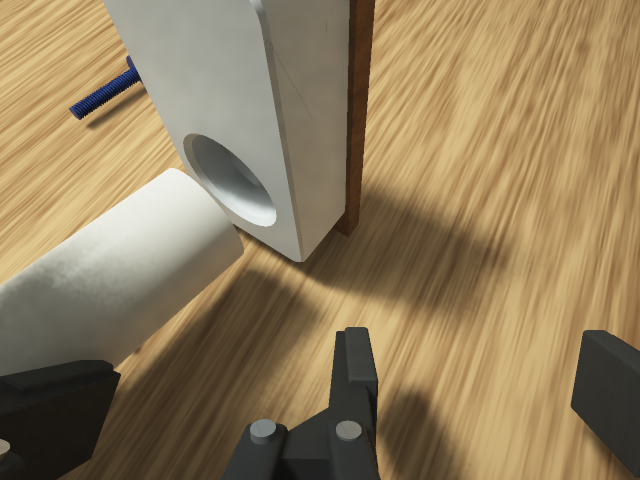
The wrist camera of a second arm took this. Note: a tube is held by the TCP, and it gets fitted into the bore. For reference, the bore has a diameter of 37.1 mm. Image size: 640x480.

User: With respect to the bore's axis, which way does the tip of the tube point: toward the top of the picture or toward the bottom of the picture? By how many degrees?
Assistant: down, 6 degrees
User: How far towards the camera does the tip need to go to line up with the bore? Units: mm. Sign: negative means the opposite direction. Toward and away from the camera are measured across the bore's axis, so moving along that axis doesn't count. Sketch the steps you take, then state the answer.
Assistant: Tip at [205, 214], bore at [229, 183]
Gap along the axis ≈ 14.0 mm
Pushed straight in, it lands at [233, 186]
Its miss has a component of 0.6 px nearer to the camera
Scale that way ≈ 1.05 px/mm
Offset = 0.6 / 1.05 = 0.6 mm
Answer: -0.6
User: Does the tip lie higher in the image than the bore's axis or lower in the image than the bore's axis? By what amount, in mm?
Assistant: lower, 1.8 mm
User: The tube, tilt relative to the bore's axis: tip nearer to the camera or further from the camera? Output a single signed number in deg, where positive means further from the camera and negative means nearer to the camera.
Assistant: -1
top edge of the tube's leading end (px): [167, 170]
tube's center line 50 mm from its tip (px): [66, 323]
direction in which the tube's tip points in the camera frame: [0.65, -0.64, 0.41]
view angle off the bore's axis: 69 degrees
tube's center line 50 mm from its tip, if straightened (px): [80, 336]
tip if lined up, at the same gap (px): [201, 211]
